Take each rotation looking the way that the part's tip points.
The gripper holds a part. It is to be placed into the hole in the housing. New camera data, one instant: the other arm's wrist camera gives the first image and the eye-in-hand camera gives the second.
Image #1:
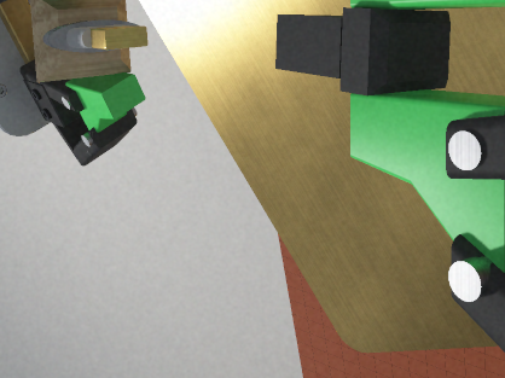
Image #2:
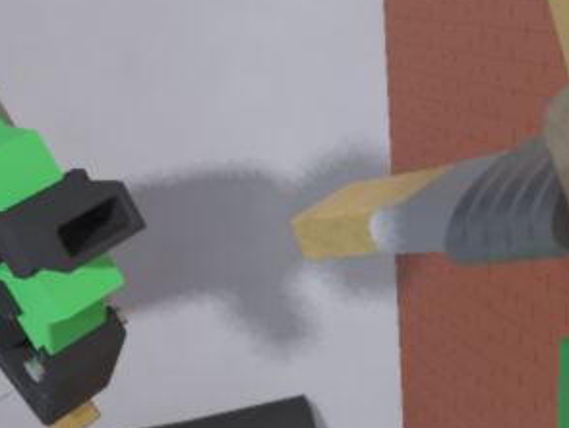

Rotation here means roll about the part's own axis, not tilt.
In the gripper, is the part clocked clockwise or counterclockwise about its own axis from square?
counterclockwise
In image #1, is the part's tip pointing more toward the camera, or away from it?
toward
